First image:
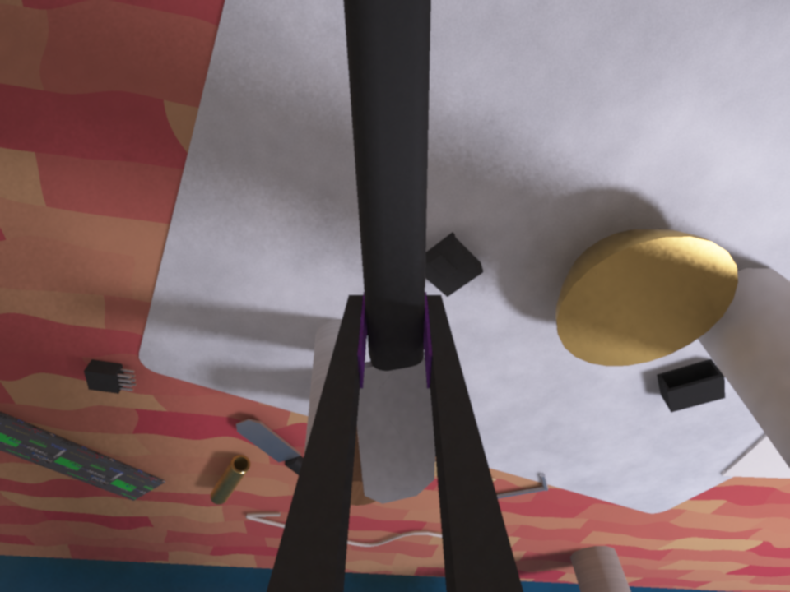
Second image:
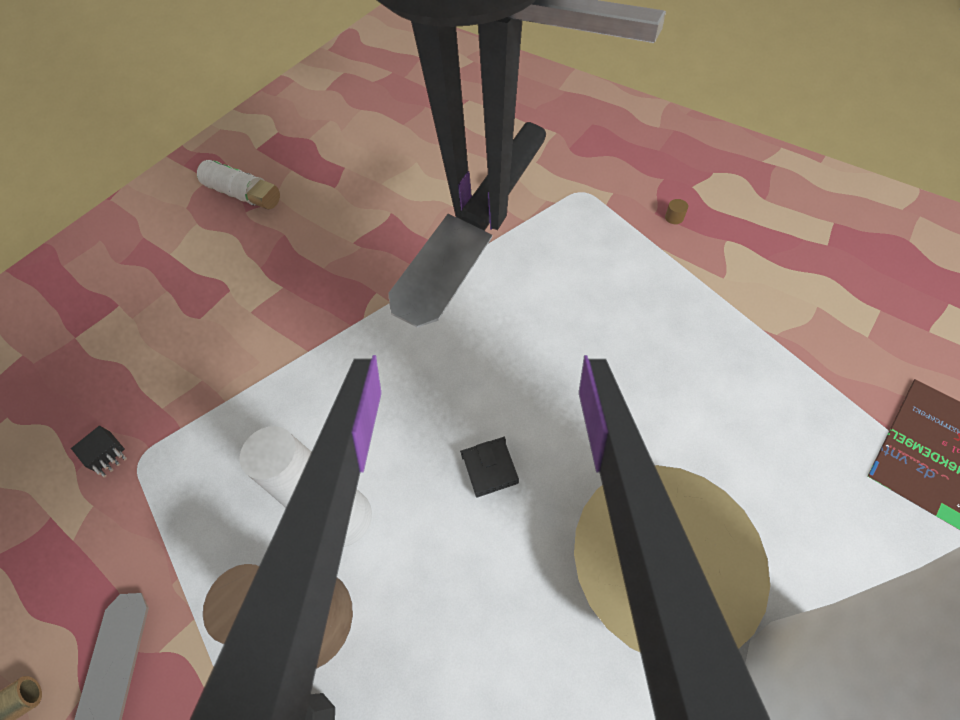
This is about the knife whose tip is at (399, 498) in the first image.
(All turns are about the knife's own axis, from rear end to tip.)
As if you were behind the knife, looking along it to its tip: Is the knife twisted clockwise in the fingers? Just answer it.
No
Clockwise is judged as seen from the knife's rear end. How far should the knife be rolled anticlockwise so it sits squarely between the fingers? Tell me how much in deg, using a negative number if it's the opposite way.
-13.3
